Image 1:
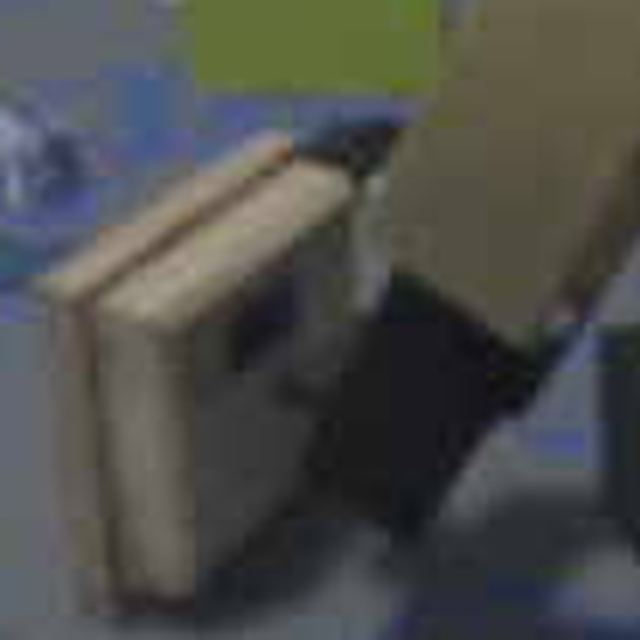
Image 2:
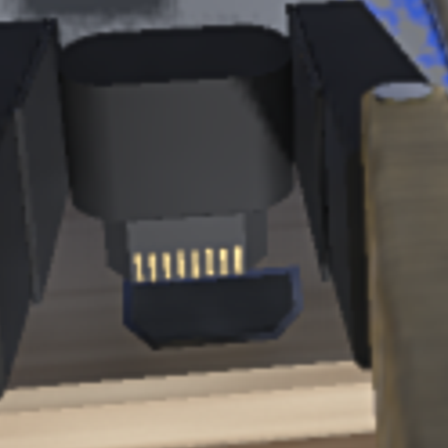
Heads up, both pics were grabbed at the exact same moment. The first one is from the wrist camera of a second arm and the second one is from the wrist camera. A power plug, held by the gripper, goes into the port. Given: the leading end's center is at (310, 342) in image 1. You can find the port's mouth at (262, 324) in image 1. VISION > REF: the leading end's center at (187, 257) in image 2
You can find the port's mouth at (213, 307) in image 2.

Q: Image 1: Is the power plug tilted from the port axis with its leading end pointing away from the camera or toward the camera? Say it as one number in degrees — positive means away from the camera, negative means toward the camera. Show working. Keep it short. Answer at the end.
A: If it were straight, the power plug would be seen about 63° from end-on
It's seen about 69° from end-on
Its rear end leans 69 - 63 = 6° away from the camera, so its leading end points toward the camera
Final answer: -6
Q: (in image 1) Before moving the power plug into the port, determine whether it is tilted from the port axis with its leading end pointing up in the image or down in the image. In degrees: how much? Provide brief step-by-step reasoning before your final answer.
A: Leading end at (310, 342)
10 mm back along its center line: (372, 371)
If it were straight, that would be at (374, 358)
The difference has a component of 12.2 px down in the image
At about 7.3 px/mm, that's 12.2 / 7.3 = 1.7 mm
Its rear end leans asin(1.7 / 10) = 10° that way, so its leading end points up in the image
Final answer: up, 10°
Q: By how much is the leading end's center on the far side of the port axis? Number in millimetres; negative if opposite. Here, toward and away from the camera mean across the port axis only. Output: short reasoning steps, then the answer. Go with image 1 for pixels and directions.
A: Image 1: leading end at (310, 342), port at (262, 324)
Image 2: leading end at (187, 257), port at (213, 307)
Let g be the gap along the axis, d the offset away from image 1's camera, and s the offset downward in image 1
s ≈ 0.7 mm
In image 1 it looks 7.1 mm out along the axis: 0.88 g + 0.48 d = 7.1
In image 2 it looks -2.5 mm across the axis (right is positive): -0.83 d + 0.56 s = -2.5
Solving: g = 6.2 mm, d = 3.5 mm
Final answer: 3.5
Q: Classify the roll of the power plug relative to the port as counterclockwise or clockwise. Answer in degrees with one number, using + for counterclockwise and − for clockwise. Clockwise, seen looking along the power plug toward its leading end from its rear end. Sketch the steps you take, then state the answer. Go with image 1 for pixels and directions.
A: Across its leading end, its midline runs from (307, 366) to (314, 318)
Matched to the port, that would run from (306, 366) to (314, 318)
So it's rolled about 1° counterclockwise
Final answer: 1
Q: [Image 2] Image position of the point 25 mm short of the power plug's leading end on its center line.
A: (176, 68)
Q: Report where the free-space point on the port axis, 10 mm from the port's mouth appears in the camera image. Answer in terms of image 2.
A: (208, 249)
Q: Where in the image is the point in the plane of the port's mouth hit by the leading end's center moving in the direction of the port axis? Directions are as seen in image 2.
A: (191, 293)
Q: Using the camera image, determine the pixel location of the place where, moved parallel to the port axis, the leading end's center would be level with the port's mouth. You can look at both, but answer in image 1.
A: (272, 332)
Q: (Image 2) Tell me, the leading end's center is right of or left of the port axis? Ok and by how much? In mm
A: left, 2.4 mm
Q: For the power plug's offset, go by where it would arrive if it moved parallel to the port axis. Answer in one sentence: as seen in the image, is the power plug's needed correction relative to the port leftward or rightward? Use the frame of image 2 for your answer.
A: Its needed correction is rightward.
